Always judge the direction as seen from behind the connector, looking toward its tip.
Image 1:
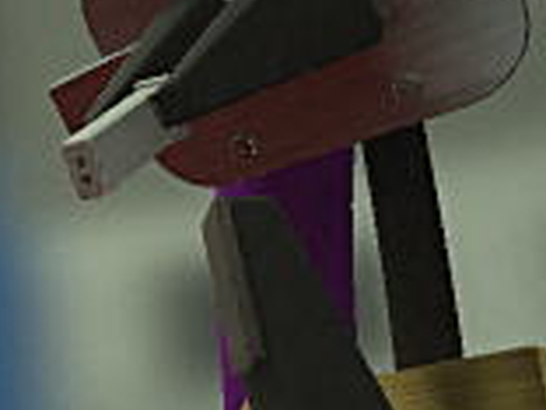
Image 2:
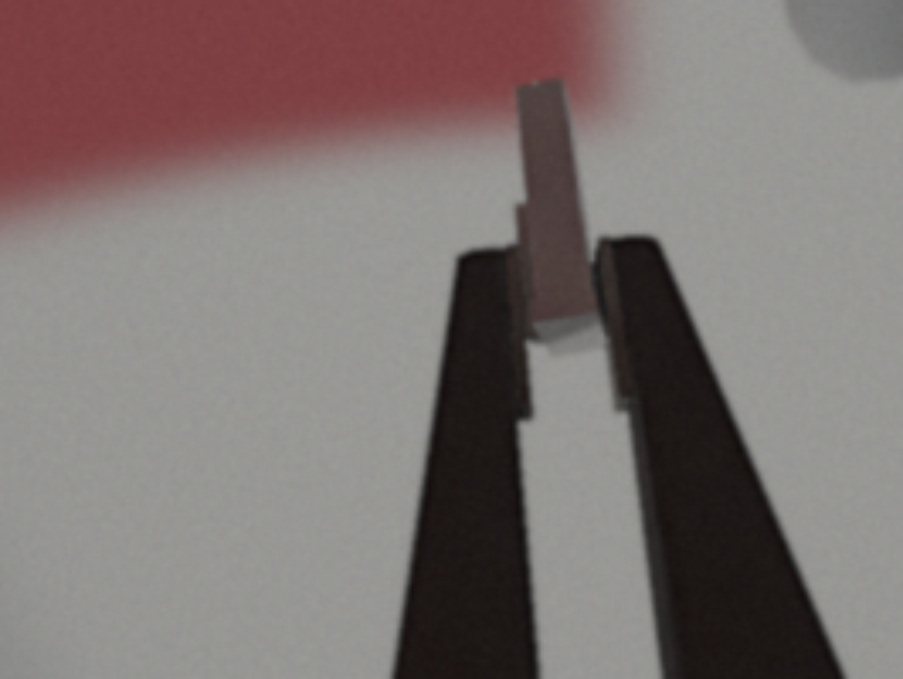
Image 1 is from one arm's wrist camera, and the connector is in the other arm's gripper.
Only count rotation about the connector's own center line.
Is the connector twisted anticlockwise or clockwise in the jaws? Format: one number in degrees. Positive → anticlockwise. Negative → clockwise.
10
